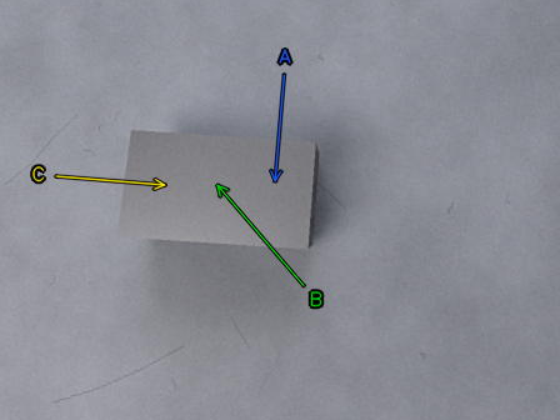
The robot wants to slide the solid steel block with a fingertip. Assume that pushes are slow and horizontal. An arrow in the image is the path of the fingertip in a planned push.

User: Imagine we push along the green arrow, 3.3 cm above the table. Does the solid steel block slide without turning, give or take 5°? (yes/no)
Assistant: no
